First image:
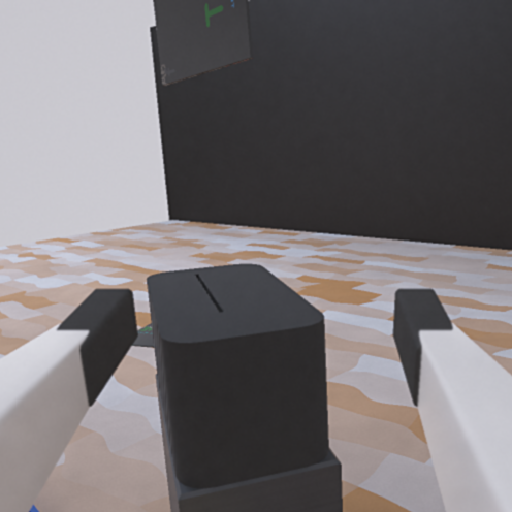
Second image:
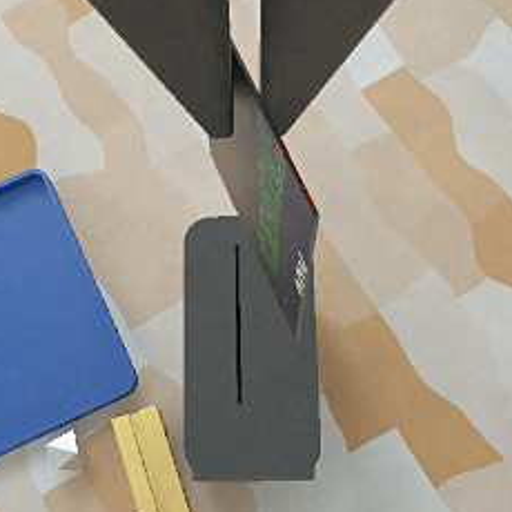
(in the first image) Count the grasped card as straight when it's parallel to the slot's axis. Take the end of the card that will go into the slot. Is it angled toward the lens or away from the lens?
Toward the lens

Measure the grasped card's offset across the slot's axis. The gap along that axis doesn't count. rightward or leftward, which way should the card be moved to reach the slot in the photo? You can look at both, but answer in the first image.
leftward

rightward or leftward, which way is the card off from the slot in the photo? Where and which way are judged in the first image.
rightward

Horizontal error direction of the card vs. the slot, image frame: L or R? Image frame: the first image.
R

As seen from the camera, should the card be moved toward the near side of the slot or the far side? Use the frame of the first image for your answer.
near
